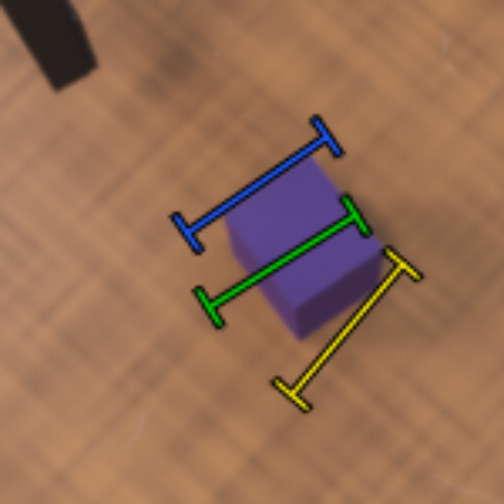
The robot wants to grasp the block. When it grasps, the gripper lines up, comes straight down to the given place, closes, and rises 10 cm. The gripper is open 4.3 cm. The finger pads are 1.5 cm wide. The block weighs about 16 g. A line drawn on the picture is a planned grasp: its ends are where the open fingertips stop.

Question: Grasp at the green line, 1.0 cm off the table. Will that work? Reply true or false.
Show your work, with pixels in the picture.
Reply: Open fingertips: (209, 307) and (355, 215)
Way in: clear.
The fingers overlap it by 1.3 cm from their tips.
Width at the pads: 2.5 cm
Once gripped, the pads press on it head-on.
Weight: about 16 g
Center of mass: (304, 251), 0.1 cm horizontally from the middle of where it's gripped
The pads can hold that.
Answer: true
